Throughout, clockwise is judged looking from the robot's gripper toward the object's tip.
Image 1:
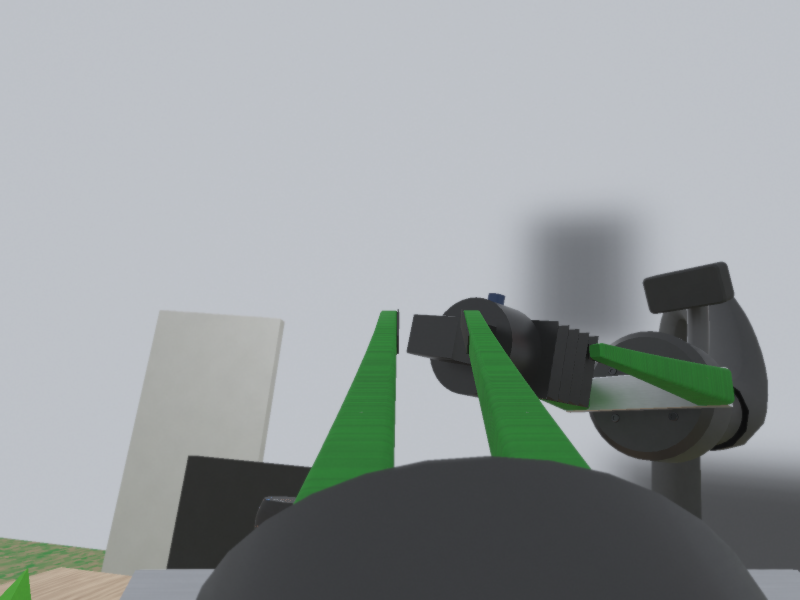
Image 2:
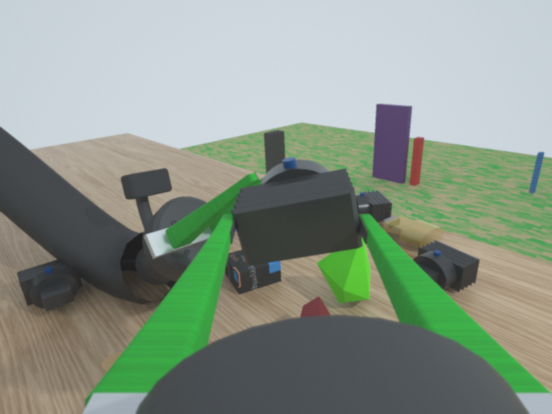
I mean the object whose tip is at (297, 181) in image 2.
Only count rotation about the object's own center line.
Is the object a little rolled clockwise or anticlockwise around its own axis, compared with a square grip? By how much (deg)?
Anticlockwise, 12.2 deg
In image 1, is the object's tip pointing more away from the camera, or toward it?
Toward
